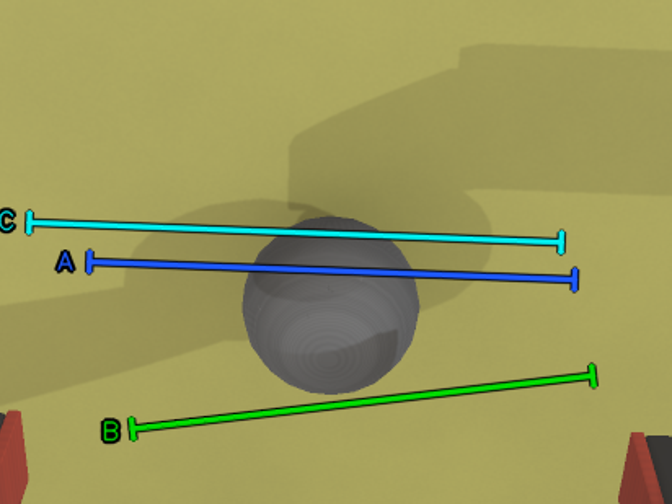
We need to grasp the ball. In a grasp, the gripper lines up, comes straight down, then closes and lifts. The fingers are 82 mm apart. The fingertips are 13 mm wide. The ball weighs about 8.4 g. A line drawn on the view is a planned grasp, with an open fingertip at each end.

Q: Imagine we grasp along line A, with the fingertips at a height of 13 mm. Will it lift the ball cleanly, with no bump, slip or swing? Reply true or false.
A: true
